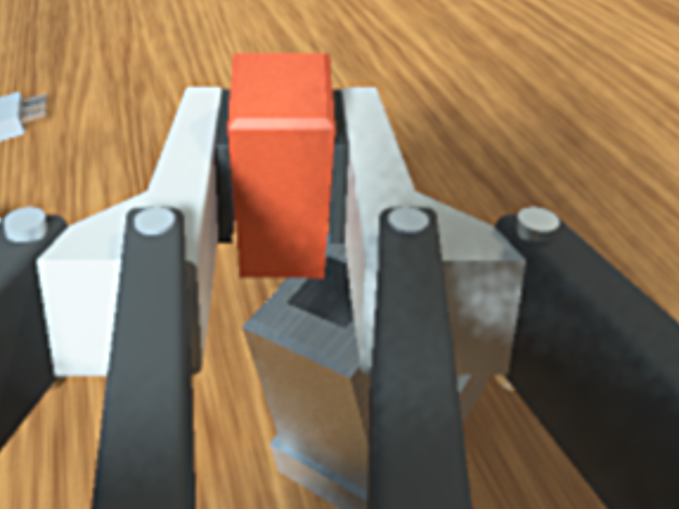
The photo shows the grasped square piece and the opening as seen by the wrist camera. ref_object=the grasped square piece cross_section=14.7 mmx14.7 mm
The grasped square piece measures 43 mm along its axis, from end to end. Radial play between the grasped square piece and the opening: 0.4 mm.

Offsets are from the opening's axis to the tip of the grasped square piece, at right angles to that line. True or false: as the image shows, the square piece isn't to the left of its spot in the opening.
False

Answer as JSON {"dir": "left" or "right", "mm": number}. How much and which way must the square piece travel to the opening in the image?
{"dir": "right", "mm": 8}

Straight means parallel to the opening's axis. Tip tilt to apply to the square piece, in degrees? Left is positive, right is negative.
-9°

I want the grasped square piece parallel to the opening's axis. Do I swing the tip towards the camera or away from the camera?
towards

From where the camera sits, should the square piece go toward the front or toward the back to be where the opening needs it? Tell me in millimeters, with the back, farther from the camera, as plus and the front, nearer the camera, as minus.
+14 mm

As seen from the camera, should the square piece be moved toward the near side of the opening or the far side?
far

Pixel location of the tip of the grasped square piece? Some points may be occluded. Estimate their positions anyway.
(281, 244)

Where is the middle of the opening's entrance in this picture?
(335, 288)

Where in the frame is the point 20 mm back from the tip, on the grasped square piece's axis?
(281, 178)

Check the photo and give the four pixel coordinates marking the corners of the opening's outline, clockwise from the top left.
(327, 254), (386, 276), (345, 327), (285, 301)

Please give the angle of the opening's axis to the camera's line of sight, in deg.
47

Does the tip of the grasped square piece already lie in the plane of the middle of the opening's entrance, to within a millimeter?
no

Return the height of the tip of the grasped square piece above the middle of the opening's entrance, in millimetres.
27

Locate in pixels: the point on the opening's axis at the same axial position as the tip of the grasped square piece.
(310, 188)

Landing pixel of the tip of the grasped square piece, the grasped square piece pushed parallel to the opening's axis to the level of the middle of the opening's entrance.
(311, 349)
